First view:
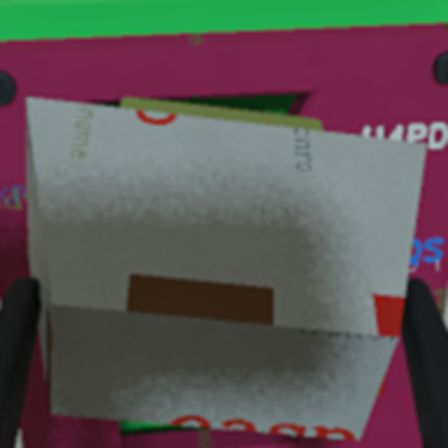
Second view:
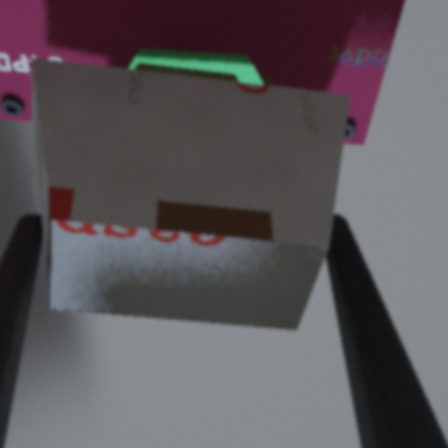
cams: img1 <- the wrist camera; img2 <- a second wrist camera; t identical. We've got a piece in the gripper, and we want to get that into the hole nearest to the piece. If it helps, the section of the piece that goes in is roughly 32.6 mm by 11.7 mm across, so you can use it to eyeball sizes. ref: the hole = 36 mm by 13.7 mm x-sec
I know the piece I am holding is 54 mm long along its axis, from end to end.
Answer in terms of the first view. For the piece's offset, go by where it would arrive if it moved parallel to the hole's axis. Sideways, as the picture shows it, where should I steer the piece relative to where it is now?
Further left

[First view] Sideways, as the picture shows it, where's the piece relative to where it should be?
Too far right

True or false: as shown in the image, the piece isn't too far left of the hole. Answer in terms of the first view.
True

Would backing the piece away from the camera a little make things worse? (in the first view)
No

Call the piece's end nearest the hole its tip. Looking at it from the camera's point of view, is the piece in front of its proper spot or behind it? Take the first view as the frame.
front

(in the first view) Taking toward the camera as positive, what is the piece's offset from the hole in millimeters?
0.7 mm

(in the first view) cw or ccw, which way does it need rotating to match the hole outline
ccw

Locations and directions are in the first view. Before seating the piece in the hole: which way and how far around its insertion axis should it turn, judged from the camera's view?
counterclockwise 8°

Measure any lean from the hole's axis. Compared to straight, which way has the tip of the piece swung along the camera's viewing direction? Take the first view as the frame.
Toward the camera

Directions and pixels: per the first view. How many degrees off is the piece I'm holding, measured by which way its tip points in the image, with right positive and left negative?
9°

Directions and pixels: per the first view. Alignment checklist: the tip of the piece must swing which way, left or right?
left
